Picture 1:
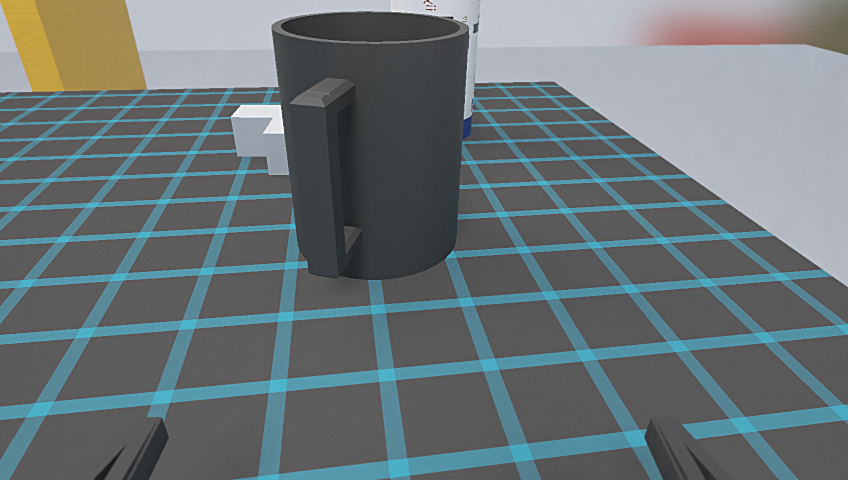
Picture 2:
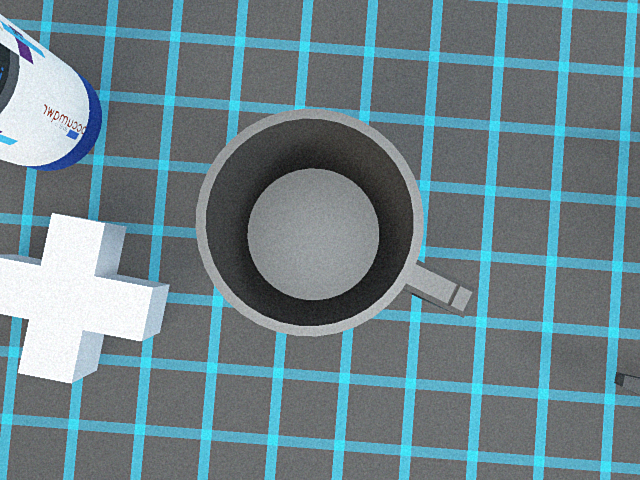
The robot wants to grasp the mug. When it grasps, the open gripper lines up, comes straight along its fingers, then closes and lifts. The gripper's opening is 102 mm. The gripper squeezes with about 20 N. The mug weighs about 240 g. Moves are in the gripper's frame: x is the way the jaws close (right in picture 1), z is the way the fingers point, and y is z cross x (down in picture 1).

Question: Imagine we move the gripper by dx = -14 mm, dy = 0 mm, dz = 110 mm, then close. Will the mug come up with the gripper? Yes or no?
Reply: Yes

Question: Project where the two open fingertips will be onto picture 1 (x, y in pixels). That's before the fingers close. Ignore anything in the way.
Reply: [243, 196] and [504, 199]

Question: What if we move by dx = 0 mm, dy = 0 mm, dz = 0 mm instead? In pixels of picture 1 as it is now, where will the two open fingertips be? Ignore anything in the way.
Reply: [165, 427] and [646, 427]

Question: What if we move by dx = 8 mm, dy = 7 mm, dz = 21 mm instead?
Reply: [239, 377] and [642, 378]
